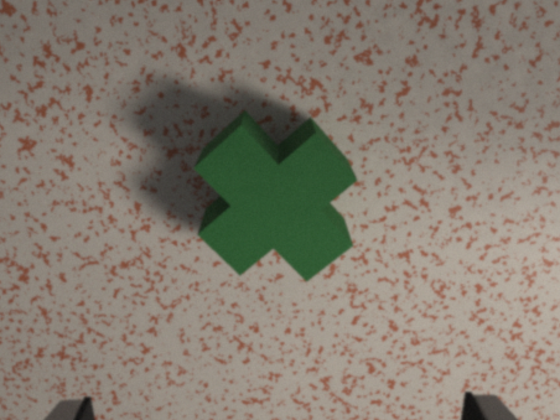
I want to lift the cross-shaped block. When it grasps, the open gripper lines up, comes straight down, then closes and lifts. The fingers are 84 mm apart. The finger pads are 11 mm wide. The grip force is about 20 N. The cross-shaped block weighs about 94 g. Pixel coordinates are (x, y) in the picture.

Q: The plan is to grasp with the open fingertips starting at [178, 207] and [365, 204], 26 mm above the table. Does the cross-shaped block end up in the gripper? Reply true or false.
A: true
